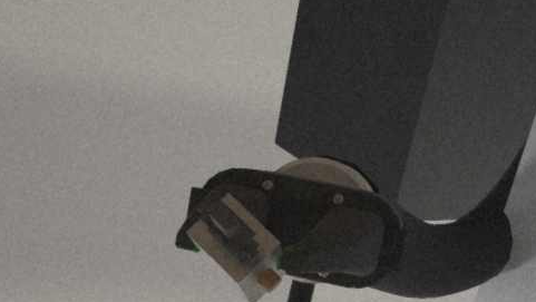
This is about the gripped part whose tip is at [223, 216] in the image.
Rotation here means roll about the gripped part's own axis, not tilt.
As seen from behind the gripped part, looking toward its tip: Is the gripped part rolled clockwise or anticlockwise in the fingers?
anticlockwise
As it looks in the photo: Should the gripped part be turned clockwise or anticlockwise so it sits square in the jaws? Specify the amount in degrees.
anticlockwise, 31°
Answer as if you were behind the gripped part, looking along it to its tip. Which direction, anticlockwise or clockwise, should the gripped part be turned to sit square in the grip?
clockwise
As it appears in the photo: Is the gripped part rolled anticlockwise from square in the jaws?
no
